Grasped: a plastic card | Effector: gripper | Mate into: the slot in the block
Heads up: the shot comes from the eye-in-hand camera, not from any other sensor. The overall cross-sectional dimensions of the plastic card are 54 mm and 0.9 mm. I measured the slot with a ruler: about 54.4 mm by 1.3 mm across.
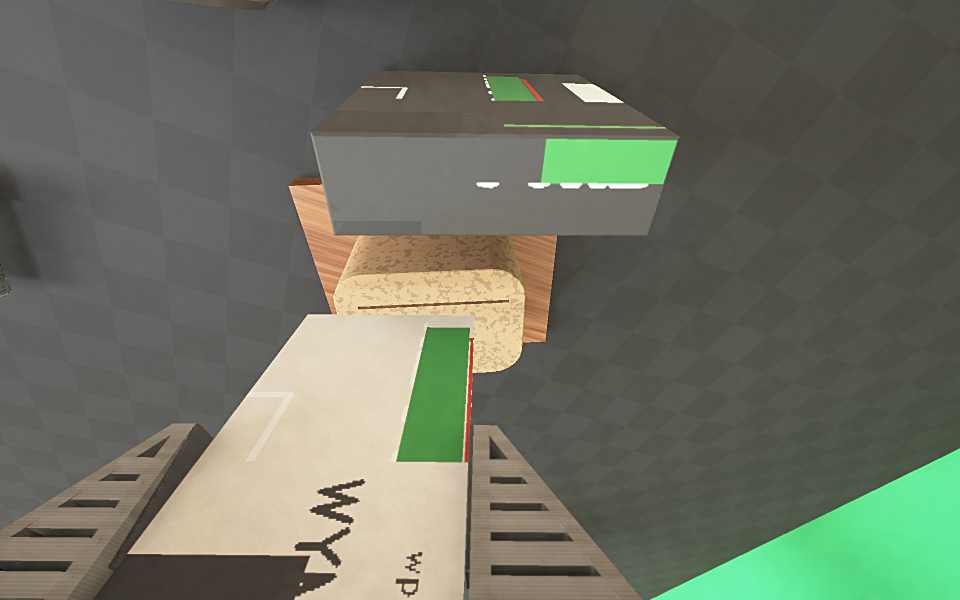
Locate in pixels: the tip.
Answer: (391, 315)
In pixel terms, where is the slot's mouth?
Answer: (433, 304)
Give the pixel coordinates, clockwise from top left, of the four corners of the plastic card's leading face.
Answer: (312, 314), (470, 315), (470, 317), (312, 316)
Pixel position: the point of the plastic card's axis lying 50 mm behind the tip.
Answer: (341, 441)
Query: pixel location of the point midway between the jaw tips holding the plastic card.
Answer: (341, 438)
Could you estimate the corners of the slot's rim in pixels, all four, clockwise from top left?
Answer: (360, 306), (506, 299), (506, 302), (361, 309)
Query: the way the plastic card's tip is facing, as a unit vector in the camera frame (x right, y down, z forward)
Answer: [0.01, -0.50, 0.87]
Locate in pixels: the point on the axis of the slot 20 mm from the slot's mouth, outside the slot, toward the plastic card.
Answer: (430, 343)
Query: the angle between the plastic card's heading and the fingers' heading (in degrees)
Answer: 12°
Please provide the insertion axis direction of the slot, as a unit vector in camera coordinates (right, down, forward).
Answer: [-0.05, -0.61, 0.79]
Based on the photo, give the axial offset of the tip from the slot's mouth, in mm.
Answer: 12 mm
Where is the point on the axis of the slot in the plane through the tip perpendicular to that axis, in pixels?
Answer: (432, 327)
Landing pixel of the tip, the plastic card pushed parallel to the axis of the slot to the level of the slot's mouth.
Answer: (396, 293)
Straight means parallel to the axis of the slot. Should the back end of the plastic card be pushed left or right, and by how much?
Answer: Right, 5°
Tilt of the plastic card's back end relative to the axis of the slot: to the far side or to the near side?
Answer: near side
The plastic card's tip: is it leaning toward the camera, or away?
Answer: away
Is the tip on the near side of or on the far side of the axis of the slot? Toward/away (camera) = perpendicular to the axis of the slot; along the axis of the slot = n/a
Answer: near side
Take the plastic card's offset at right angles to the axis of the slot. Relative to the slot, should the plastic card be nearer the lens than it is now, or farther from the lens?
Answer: Farther
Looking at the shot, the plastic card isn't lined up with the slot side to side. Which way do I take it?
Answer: Right
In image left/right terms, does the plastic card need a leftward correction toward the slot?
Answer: No
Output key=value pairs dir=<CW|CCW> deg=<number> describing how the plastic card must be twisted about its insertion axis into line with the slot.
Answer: dir=CCW deg=2
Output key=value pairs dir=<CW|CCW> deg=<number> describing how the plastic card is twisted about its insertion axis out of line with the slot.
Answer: dir=CW deg=2
